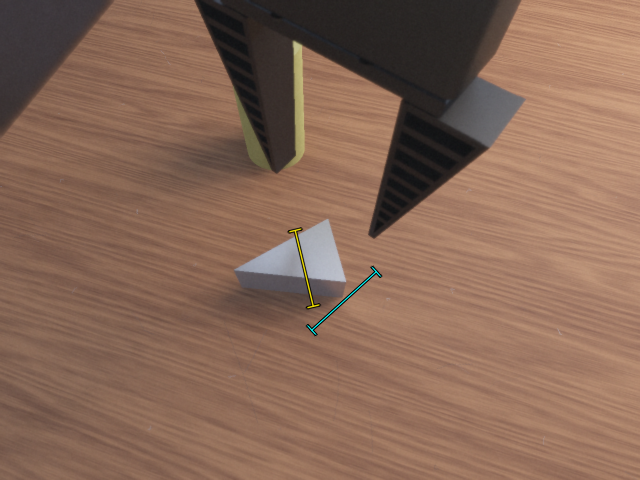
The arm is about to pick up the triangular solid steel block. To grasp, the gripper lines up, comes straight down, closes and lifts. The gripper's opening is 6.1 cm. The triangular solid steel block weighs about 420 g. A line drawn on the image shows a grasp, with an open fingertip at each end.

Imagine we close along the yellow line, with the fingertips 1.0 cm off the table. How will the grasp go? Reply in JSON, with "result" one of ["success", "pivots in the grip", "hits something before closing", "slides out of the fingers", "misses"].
{"result": "success"}

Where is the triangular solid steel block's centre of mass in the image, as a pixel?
[303, 265]
